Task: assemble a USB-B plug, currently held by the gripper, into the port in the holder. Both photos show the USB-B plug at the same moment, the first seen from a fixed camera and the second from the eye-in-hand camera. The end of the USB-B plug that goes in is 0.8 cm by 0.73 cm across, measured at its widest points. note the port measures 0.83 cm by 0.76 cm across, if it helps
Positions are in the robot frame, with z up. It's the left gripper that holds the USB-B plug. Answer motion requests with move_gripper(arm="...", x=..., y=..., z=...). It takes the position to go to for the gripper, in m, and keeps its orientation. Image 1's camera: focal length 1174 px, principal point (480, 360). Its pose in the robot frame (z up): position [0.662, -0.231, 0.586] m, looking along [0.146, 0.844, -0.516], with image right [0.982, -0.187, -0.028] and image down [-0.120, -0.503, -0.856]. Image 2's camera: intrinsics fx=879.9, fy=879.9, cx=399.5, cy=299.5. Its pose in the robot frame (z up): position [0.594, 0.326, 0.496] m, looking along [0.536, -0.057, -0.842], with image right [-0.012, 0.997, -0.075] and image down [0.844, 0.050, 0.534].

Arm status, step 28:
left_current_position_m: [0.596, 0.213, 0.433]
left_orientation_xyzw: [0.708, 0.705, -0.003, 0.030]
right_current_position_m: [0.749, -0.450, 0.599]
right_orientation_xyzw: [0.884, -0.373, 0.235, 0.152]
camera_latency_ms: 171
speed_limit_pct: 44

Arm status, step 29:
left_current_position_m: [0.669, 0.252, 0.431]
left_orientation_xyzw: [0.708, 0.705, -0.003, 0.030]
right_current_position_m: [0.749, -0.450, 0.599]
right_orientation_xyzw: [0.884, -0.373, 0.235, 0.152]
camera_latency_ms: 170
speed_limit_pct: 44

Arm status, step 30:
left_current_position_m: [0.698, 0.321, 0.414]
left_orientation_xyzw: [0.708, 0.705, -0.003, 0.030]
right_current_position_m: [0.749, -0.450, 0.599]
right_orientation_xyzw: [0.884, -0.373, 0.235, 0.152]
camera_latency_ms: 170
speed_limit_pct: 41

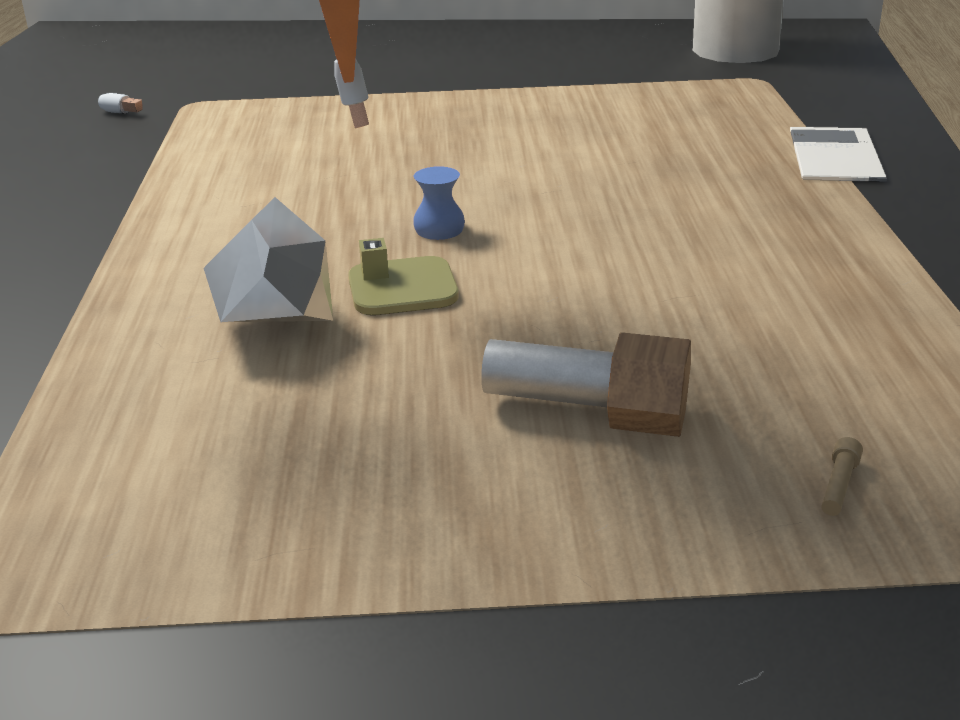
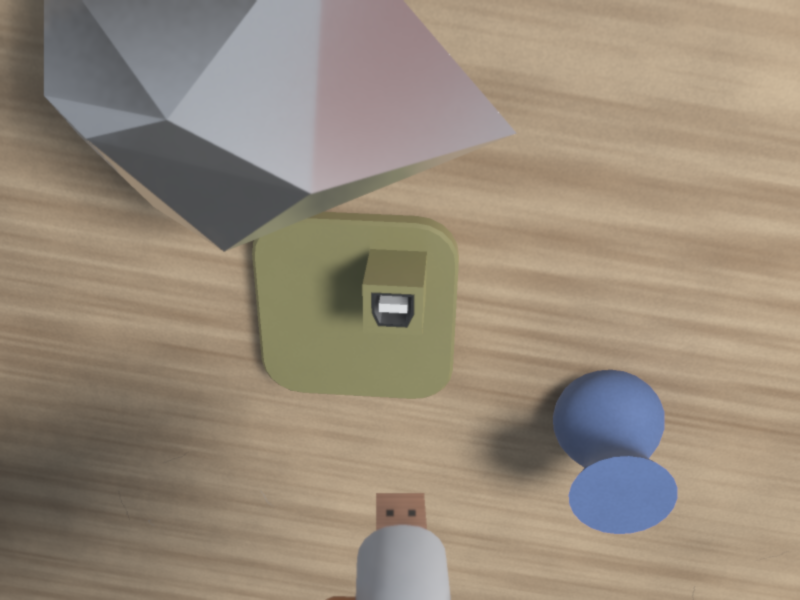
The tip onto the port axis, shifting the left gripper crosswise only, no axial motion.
move_gripper(arm="left", x=0.698, y=0.315, z=0.414)
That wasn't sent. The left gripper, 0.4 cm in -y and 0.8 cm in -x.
move_gripper(arm="left", x=0.690, y=0.317, z=0.414)
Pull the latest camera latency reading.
170 ms
